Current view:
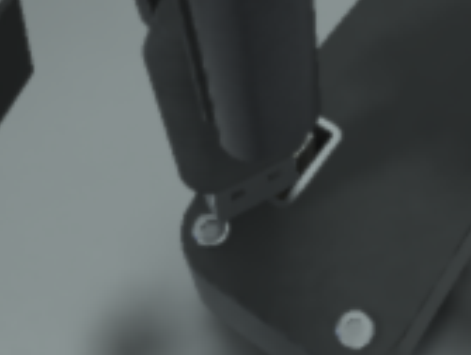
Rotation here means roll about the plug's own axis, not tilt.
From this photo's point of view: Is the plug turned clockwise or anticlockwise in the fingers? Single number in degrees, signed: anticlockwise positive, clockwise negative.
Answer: -4
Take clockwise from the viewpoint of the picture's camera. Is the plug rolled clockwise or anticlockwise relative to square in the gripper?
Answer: Clockwise
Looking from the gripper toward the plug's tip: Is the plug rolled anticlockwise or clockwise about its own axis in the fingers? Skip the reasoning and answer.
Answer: Clockwise
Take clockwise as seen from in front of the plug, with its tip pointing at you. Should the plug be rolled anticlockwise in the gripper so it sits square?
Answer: No
